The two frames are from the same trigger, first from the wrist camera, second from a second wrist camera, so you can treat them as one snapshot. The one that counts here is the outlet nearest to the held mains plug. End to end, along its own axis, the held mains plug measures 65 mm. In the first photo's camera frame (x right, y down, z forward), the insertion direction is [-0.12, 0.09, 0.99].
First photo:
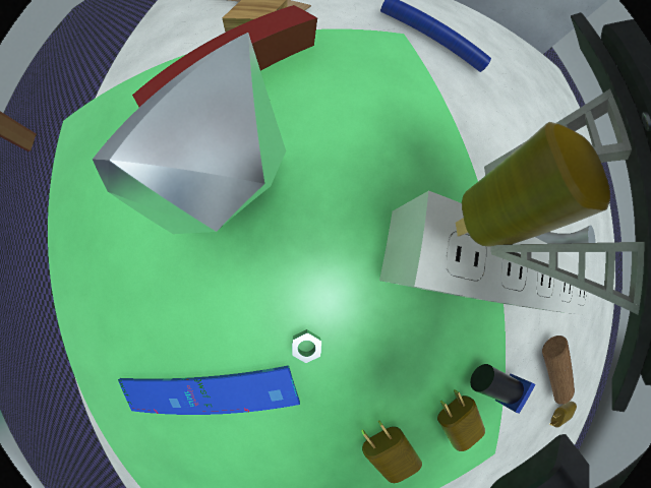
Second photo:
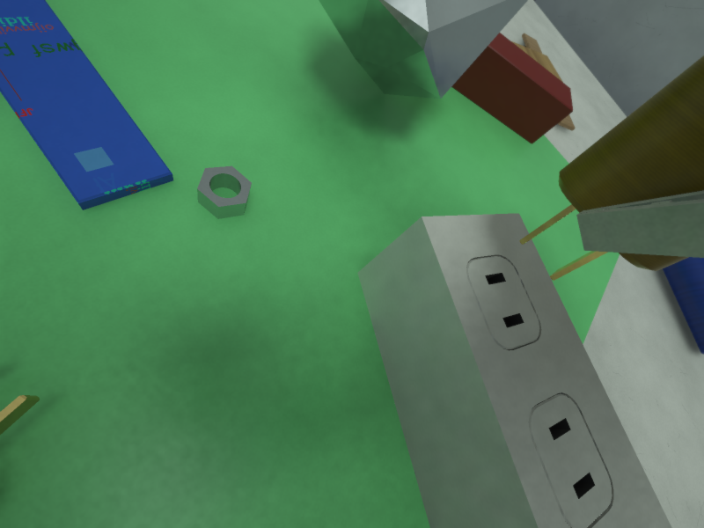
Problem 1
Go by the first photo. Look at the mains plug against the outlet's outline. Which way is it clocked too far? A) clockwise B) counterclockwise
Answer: B
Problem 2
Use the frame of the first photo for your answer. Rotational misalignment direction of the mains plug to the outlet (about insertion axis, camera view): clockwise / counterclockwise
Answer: counterclockwise
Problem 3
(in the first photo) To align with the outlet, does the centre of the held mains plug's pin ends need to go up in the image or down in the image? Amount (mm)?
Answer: down, 12.8 mm
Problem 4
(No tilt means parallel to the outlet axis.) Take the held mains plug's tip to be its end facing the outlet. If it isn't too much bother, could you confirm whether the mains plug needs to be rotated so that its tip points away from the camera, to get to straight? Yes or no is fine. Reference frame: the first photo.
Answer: No
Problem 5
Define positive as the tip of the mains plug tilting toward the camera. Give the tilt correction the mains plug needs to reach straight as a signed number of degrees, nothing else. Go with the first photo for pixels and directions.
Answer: 6.5
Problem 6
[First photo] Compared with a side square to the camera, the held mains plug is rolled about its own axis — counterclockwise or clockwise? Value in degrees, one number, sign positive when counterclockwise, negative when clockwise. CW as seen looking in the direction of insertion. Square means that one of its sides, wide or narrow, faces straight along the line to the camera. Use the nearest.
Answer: -19.1
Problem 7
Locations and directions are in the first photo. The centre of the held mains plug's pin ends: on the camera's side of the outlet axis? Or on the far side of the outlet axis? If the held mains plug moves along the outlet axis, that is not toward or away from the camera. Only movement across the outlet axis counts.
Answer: camera's side
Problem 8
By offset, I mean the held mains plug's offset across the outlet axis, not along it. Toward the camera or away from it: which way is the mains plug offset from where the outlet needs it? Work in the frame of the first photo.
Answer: Toward
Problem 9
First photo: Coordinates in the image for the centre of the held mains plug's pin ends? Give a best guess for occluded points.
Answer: (468, 229)
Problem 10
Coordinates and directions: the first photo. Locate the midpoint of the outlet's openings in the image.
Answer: (467, 256)
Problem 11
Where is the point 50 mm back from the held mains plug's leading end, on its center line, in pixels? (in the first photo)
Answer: (549, 185)
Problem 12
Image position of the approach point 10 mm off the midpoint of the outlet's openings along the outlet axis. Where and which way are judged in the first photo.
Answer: (481, 255)
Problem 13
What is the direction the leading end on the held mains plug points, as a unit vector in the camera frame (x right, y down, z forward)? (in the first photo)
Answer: [0.00, 0.20, 0.98]
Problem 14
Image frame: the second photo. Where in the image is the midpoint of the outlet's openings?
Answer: (504, 299)
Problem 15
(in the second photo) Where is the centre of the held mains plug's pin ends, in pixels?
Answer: (538, 257)
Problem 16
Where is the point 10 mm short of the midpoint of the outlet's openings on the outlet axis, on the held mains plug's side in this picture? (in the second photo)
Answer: (535, 288)
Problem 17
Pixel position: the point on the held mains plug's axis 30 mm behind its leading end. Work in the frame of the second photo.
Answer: (659, 184)
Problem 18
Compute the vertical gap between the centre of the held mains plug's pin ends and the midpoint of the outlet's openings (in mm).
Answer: 8.1 mm
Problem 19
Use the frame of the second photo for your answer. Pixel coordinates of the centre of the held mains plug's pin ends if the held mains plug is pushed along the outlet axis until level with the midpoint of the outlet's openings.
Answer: (515, 268)
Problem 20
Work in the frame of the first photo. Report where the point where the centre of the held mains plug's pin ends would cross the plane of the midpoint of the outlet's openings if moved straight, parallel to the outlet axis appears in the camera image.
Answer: (457, 231)
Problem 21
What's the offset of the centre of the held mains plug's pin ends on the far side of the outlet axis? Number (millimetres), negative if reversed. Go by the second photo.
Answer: 11.5
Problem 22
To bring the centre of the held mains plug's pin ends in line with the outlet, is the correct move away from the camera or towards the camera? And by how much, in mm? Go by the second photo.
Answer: towards, 11.5 mm
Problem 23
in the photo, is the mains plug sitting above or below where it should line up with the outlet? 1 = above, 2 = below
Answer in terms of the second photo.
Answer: 1
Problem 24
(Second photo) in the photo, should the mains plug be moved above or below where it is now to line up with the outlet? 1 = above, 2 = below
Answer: 2
